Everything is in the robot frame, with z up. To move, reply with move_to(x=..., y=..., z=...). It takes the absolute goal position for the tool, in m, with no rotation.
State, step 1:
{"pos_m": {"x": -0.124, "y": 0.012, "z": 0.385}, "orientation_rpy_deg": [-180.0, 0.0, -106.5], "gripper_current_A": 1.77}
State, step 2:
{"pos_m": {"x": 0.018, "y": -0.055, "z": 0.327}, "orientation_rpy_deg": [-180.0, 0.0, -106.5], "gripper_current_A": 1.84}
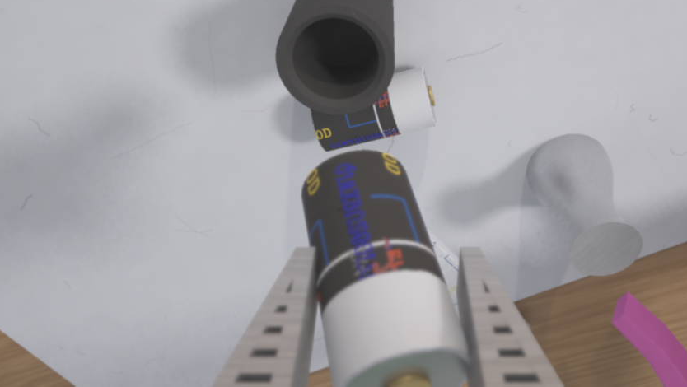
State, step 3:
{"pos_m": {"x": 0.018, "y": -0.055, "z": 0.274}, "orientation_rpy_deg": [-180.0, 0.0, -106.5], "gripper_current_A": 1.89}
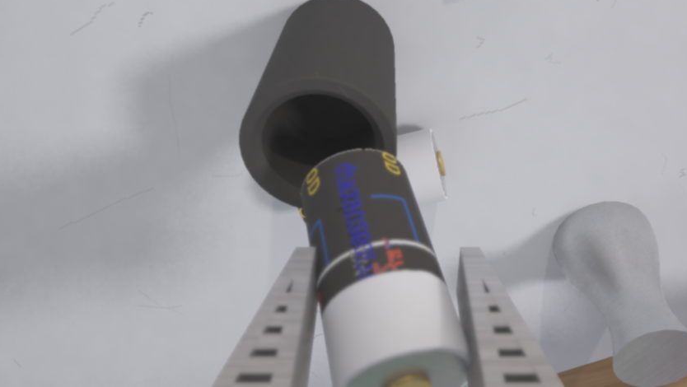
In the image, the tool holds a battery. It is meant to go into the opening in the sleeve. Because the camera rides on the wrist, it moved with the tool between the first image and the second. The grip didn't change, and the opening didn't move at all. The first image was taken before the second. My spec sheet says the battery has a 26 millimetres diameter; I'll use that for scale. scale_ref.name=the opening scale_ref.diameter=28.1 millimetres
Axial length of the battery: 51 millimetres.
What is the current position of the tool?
{"x": 0.018, "y": -0.055, "z": 0.274}
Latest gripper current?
1.89 A
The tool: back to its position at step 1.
move_to(x=-0.124, y=0.012, z=0.385)
